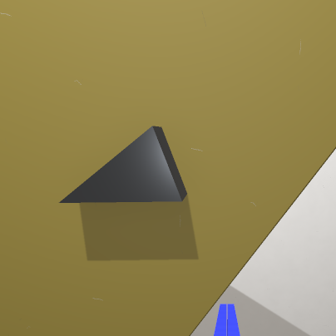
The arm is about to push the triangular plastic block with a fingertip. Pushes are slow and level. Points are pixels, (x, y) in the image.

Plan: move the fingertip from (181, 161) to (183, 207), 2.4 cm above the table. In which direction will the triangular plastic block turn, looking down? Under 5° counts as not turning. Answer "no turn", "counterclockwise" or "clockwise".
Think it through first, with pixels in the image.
In the image, it goes mostly down.
The center of mass is at (136, 175).
The push's line passes right of the center of mass.
Pushing down, right of the center of mass, turns it clockwise.
Answer: clockwise
